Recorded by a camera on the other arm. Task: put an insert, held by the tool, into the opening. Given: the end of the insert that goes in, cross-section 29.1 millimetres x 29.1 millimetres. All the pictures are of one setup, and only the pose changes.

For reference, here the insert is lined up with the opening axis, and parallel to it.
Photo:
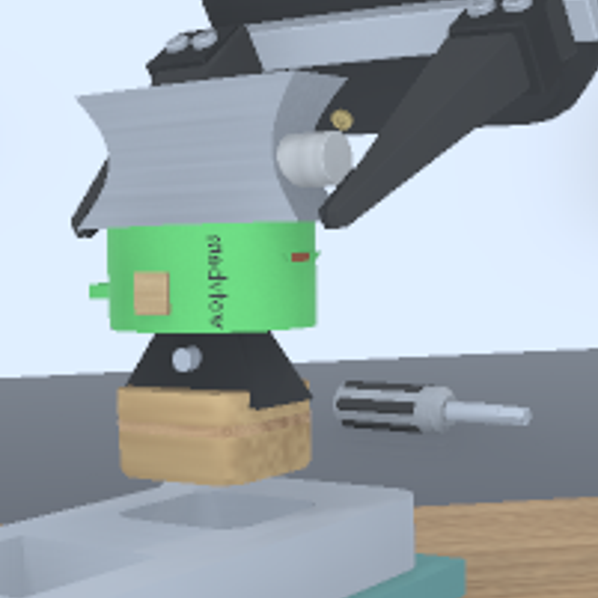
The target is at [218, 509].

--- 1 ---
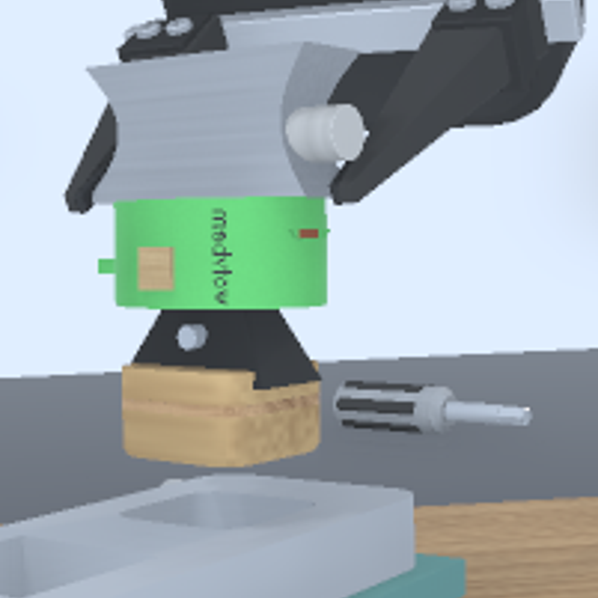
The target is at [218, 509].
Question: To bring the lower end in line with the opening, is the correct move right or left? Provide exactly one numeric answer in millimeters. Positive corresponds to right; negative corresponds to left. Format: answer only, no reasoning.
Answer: -1

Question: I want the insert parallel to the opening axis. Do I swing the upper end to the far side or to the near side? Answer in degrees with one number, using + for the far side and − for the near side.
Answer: 0

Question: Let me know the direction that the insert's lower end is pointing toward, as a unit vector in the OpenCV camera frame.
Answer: [0.01, 0.99, 0.13]

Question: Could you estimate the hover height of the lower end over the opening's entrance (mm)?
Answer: 12 mm

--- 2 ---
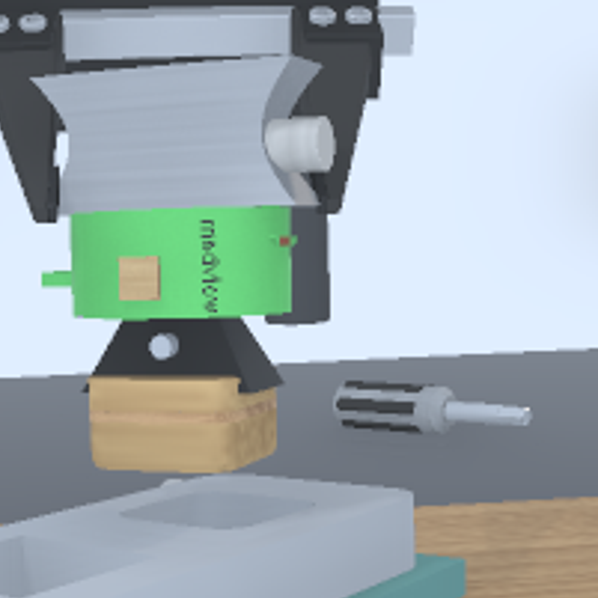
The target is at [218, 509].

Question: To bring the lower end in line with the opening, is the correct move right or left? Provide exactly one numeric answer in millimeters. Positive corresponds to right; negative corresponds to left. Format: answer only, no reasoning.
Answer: 6

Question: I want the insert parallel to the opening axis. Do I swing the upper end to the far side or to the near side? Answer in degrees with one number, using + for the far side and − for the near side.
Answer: 0

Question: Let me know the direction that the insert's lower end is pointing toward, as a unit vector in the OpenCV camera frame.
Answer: [0.02, 0.99, 0.12]

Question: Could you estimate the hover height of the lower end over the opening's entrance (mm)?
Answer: 10 mm

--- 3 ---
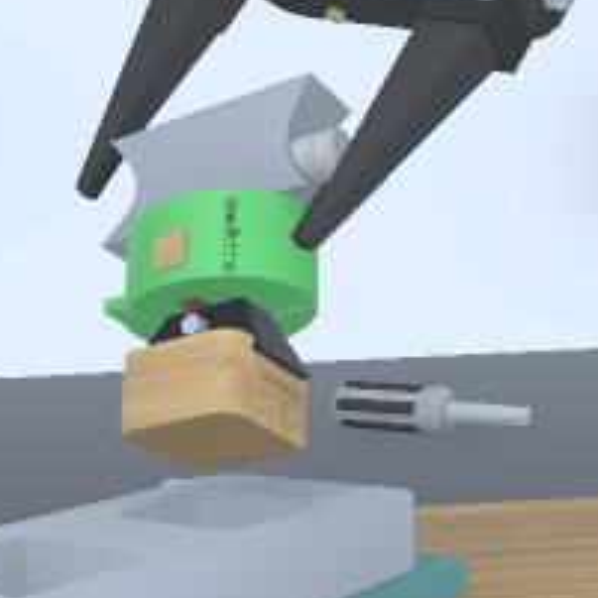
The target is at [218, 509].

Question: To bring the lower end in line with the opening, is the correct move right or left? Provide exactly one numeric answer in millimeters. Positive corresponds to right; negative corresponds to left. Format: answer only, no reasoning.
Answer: 1

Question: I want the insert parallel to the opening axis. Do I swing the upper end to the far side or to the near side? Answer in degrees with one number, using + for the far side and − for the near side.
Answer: -28

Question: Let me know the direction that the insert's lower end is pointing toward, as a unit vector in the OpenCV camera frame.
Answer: [-0.02, 0.93, -0.36]

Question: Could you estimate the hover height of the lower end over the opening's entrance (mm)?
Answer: 12 mm

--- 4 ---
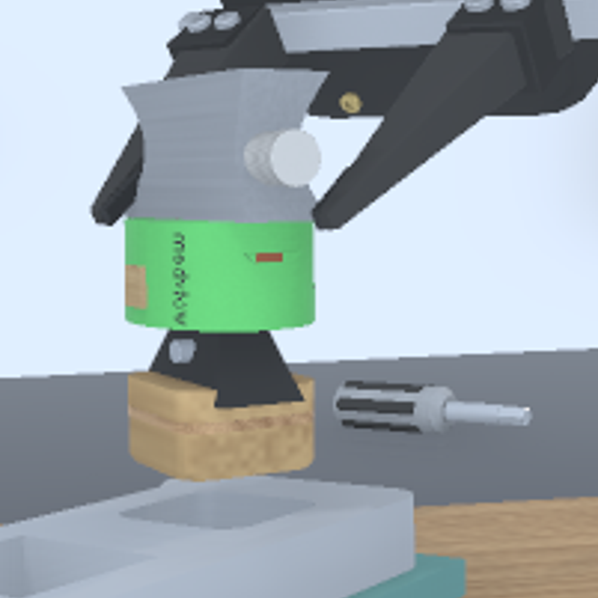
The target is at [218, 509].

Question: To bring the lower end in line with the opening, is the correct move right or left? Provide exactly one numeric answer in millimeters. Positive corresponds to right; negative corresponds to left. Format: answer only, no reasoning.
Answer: -1

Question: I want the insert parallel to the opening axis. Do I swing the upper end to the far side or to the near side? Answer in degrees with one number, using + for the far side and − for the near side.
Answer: 3

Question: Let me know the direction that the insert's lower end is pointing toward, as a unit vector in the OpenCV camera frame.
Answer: [0.00, 0.99, 0.17]

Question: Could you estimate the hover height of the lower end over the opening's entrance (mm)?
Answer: 9 mm

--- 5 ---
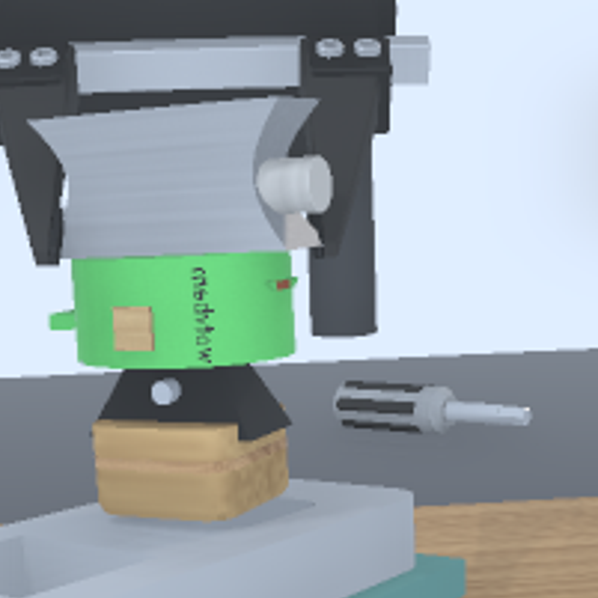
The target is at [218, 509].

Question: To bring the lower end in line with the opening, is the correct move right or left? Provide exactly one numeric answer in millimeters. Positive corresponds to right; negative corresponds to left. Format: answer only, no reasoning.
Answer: 4

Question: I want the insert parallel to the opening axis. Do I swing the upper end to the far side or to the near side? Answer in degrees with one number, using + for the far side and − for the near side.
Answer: 2

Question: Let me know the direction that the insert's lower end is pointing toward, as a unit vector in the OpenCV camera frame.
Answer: [0.05, 0.99, 0.16]

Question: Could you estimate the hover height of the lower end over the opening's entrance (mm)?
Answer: 3 mm

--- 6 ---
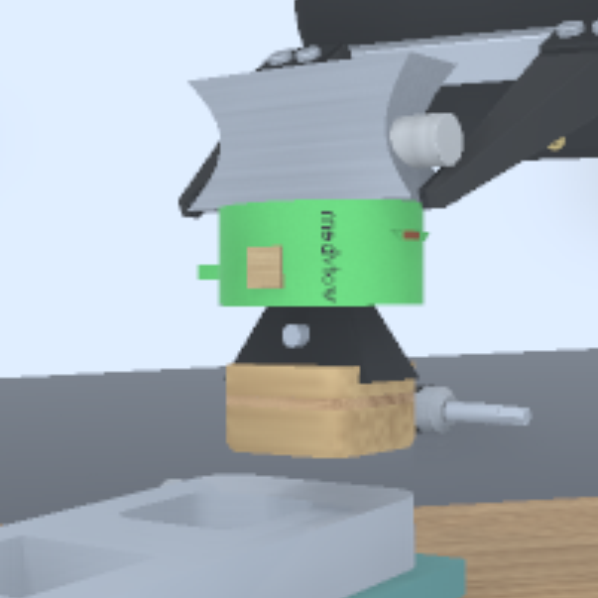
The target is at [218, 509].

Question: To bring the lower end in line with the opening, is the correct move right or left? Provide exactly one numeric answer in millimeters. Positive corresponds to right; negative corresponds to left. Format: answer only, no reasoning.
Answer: -20

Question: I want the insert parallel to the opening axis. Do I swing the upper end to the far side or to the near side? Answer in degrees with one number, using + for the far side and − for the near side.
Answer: -3

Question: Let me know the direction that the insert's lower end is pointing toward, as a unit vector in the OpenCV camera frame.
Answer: [0.01, 1.00, 0.07]

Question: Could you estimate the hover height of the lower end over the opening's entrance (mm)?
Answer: 11 mm
